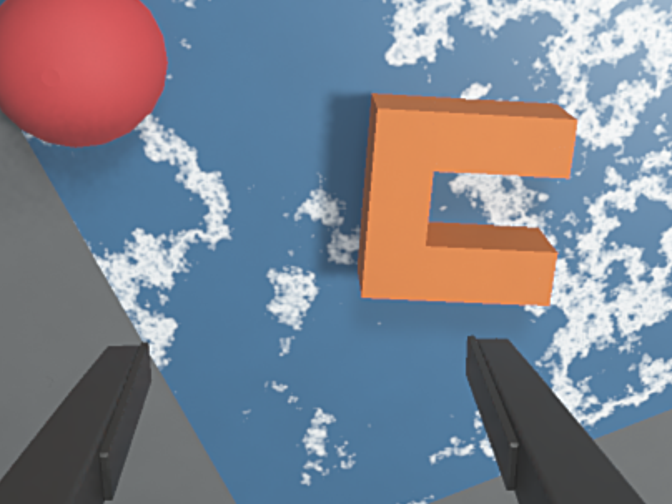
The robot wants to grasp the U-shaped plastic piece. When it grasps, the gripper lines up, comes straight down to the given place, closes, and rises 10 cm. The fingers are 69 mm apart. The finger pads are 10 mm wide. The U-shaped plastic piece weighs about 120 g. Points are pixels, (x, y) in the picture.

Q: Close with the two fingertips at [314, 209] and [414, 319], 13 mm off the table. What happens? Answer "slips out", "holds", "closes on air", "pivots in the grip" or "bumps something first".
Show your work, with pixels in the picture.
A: Way in: clear.
The fingers overlap it by 13 mm from their tips.
They meet a corner or a slope.
That's too steep for friction to hold.
Answer: slips out
